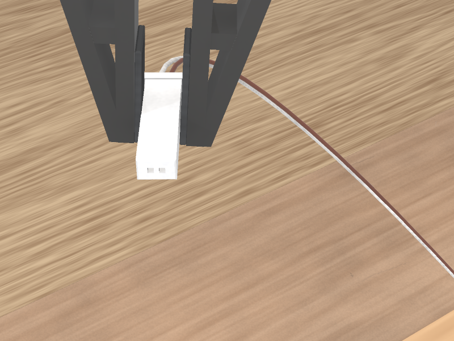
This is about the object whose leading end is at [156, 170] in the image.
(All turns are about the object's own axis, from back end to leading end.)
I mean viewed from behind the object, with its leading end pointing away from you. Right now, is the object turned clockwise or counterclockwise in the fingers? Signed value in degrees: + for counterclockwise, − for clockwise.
-4
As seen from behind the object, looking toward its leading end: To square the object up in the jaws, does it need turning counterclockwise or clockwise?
Counterclockwise
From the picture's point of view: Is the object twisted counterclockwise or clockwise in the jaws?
Counterclockwise
